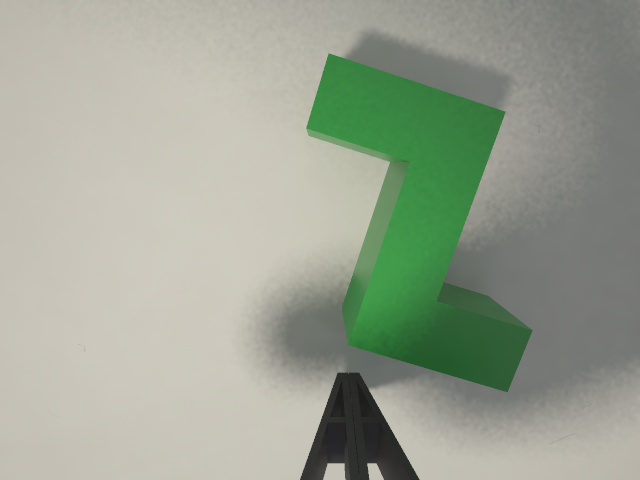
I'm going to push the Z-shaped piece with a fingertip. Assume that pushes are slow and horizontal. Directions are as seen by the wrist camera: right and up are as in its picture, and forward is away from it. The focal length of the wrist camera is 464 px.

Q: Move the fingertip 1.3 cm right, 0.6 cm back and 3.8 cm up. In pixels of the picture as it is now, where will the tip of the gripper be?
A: [391, 277]

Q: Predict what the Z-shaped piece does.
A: It slides along with almost no turn.
